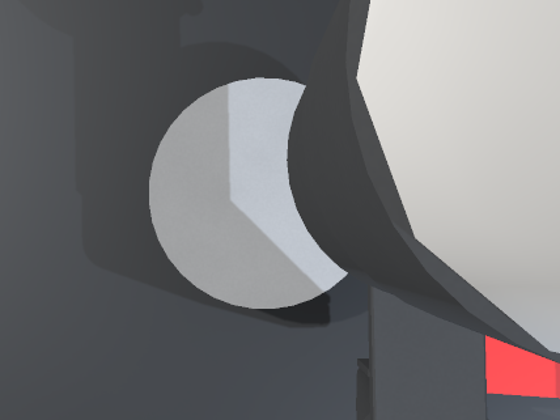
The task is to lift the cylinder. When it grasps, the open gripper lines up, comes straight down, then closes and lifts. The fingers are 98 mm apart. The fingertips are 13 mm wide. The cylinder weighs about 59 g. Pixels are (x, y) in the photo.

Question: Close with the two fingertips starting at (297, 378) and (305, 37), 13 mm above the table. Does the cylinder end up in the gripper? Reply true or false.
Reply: true
